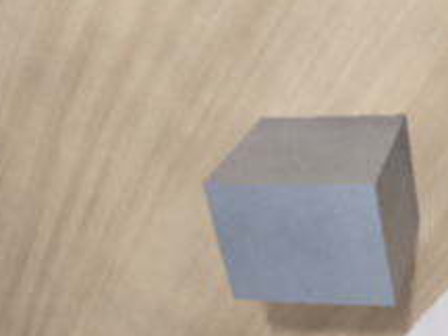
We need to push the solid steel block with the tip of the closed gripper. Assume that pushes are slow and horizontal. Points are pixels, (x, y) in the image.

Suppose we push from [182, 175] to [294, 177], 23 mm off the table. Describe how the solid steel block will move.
It slides, and turns clockwise by about 20° (seen from above).
